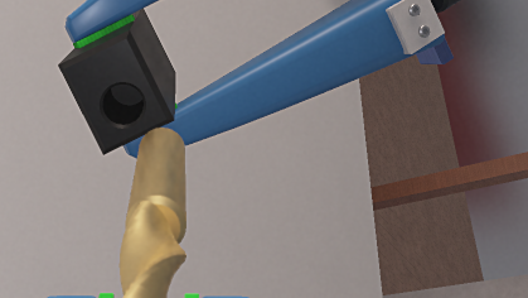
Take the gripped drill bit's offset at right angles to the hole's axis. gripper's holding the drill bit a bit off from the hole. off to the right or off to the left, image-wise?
to the right
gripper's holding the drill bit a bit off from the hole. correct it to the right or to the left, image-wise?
to the left
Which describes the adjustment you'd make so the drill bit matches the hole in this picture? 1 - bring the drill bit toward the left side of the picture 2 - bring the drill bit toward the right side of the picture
1
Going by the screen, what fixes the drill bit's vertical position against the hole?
Bring it higher
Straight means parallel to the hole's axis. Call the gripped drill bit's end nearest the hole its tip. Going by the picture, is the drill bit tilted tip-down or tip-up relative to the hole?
tip-up
